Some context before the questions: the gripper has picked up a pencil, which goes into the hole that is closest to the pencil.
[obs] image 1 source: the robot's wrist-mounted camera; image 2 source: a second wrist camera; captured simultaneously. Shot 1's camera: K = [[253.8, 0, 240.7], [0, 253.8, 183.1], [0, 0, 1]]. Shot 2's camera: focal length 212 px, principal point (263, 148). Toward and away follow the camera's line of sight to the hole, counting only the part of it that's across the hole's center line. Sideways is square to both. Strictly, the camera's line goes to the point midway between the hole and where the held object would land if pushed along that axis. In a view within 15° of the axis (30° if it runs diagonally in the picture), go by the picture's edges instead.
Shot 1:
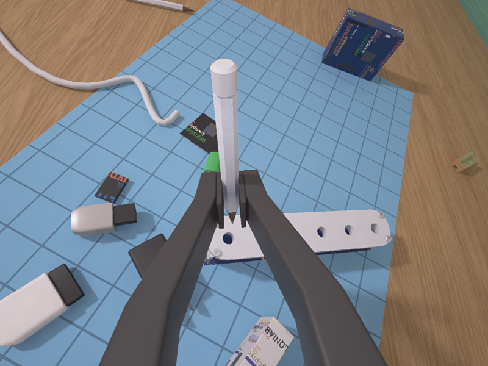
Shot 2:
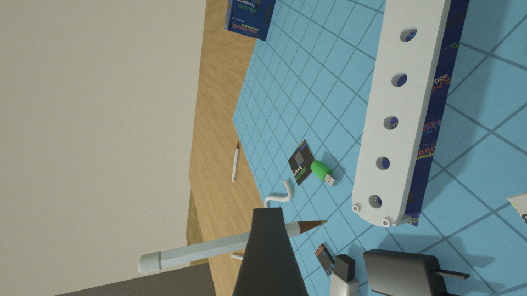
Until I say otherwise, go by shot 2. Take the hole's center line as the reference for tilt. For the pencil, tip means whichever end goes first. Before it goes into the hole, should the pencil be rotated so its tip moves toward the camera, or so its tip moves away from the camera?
It should be rotated so its tip moves away from the camera.
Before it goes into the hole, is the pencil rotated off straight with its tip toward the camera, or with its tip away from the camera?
It's rotated with its tip toward the camera.
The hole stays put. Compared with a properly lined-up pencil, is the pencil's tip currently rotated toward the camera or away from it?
The tip is rotated 20° toward the camera.
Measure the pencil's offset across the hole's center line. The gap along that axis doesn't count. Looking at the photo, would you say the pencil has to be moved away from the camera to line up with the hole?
No
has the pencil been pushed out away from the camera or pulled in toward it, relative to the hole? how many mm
pushed out away from the camera, 4.2 mm
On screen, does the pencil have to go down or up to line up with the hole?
Up
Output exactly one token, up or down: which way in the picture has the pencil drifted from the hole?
down
